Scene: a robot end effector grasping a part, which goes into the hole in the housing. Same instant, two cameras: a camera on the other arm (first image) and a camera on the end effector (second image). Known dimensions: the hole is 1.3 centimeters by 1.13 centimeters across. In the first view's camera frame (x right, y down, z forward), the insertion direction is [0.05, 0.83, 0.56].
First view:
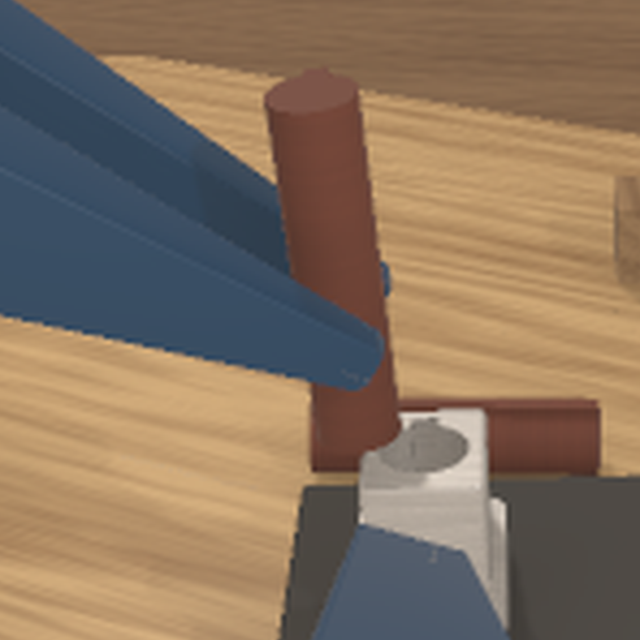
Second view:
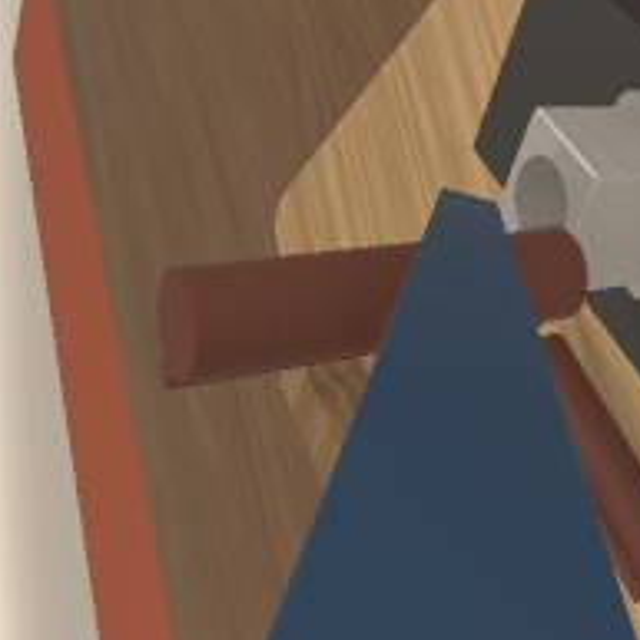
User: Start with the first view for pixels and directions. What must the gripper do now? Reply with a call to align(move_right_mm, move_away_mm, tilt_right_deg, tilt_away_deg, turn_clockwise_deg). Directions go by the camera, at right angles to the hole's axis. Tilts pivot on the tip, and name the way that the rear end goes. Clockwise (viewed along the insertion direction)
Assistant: align(7.7, -5.0, 2, 1, 0)
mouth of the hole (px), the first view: [423, 448]
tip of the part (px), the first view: [359, 430]
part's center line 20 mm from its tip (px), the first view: [339, 289]
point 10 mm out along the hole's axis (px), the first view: [418, 378]
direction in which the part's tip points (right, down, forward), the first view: [0.09, 0.81, 0.58]
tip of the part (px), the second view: [558, 273]
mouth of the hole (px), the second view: [540, 201]
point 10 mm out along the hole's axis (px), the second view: [469, 206]
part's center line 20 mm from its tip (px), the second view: [411, 293]
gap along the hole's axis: 0.4 mm
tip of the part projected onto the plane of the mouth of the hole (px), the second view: [561, 272]
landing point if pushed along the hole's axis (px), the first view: [359, 432]
